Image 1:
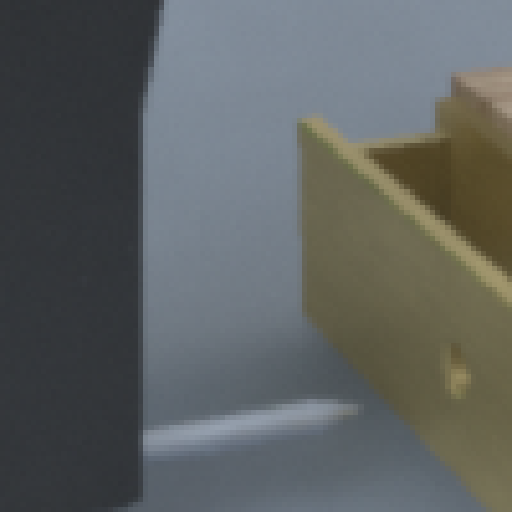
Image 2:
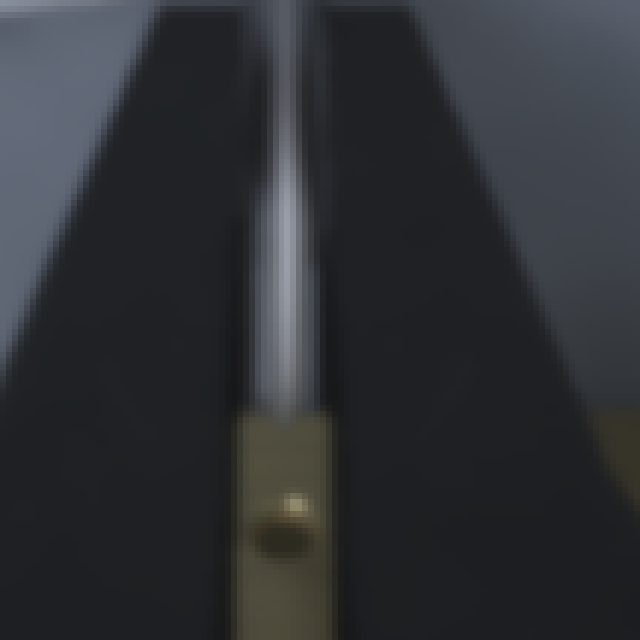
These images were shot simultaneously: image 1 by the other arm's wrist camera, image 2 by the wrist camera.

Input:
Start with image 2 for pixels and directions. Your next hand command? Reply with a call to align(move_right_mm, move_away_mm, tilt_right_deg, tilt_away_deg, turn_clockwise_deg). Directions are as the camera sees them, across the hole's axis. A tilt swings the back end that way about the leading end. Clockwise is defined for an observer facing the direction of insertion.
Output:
align(0.1, -2.7, 0, 0, 0)
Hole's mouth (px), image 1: [454, 369]
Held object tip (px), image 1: [361, 408]
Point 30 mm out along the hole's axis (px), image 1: [200, 415]
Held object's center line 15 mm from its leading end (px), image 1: [233, 432]
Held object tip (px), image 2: [284, 430]
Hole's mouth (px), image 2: [285, 529]
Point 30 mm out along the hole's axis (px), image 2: [285, 307]
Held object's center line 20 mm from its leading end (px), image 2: [284, 269]
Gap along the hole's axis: 11.3 mm
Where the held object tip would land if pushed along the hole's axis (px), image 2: [284, 505]
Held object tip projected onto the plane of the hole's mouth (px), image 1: [455, 390]
